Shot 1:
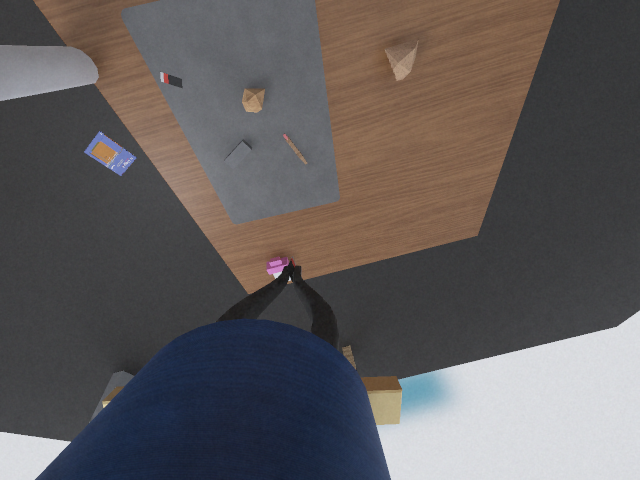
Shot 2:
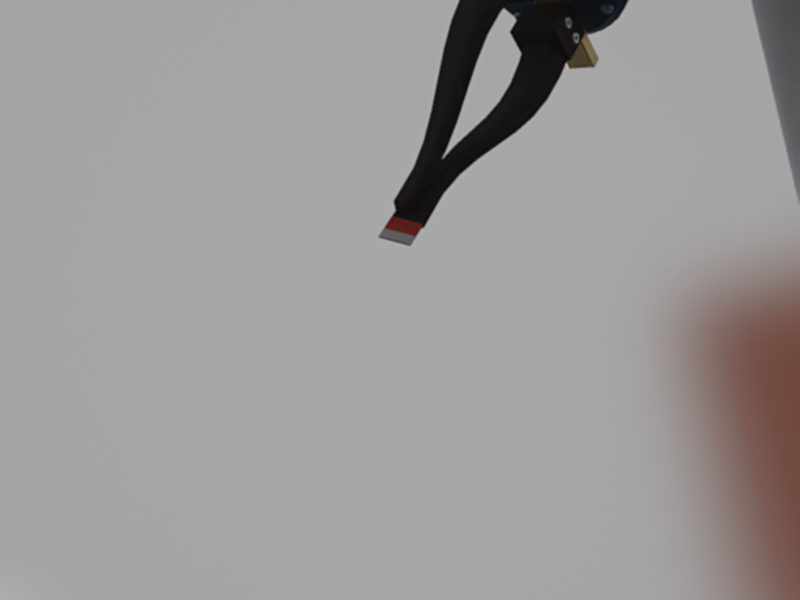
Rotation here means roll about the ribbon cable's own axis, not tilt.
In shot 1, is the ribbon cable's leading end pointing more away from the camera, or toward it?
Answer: Away

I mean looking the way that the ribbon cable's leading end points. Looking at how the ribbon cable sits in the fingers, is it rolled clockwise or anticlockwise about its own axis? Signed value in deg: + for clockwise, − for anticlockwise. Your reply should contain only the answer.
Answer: -18

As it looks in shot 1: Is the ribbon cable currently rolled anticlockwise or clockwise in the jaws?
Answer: Anticlockwise

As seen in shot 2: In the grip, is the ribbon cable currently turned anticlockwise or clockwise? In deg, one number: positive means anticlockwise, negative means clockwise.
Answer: -18

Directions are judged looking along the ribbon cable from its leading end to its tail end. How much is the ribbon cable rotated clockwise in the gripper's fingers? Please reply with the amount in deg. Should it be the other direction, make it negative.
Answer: 18
